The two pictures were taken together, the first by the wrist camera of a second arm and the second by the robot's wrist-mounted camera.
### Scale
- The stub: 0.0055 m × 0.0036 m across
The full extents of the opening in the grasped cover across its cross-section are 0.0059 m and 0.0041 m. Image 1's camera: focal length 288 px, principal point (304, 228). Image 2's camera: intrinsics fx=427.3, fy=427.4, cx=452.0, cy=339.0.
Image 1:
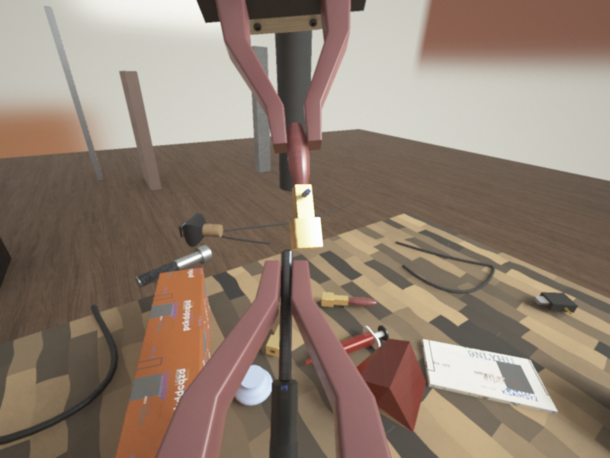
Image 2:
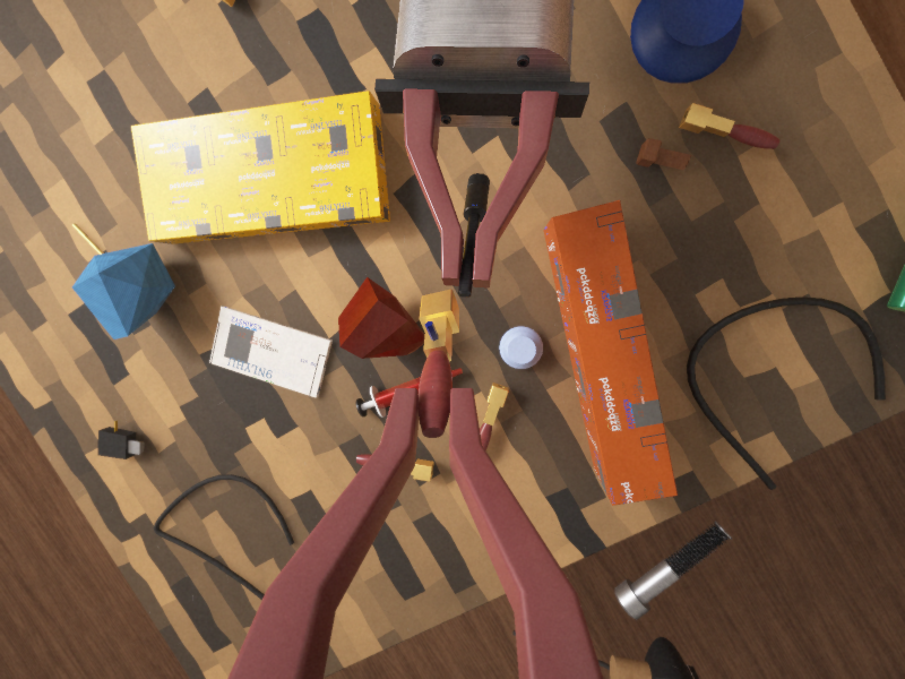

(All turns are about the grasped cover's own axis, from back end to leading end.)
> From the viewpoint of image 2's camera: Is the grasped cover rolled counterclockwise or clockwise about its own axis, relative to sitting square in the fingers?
counterclockwise

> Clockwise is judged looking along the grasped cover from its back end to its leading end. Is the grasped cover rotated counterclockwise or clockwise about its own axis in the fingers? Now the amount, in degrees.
counterclockwise, 15°
